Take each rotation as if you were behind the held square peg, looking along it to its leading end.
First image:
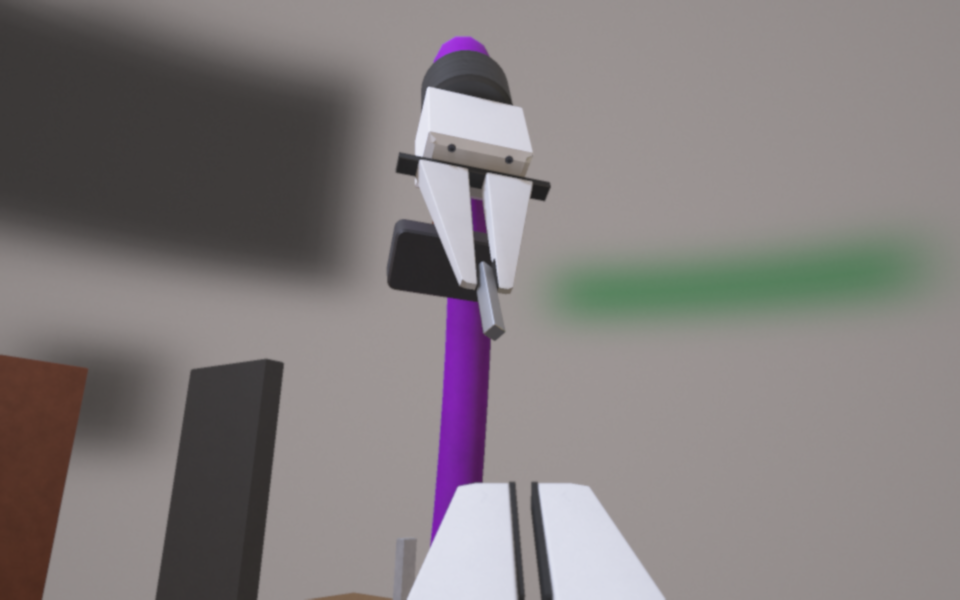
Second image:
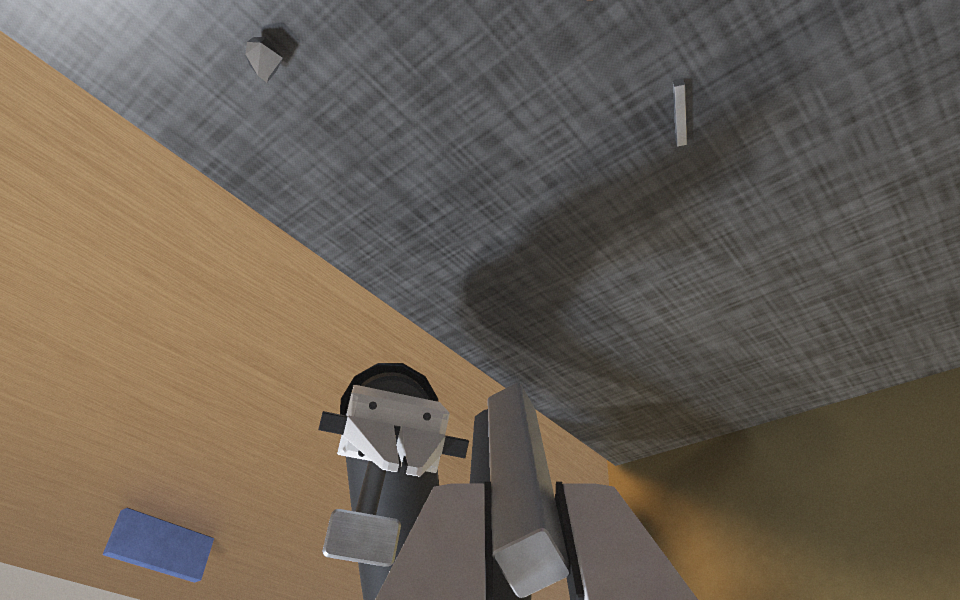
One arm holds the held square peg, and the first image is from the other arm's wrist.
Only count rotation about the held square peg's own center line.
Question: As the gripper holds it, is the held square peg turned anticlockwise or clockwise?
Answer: Anticlockwise
